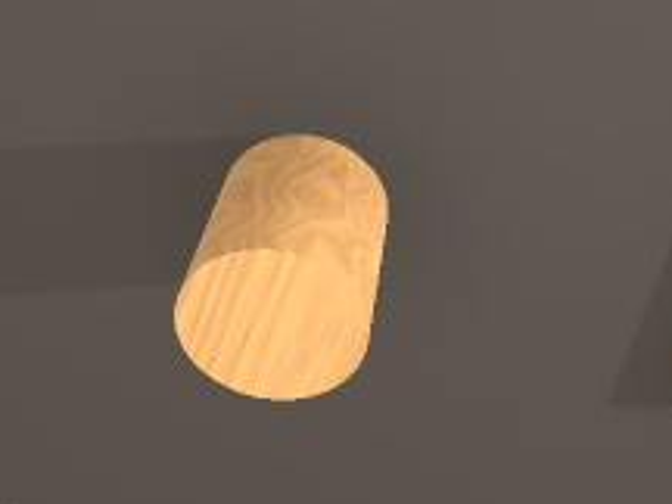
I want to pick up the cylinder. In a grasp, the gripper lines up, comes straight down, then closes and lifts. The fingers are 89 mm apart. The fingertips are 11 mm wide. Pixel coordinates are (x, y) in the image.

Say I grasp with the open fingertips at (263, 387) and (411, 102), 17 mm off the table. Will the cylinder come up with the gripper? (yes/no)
yes
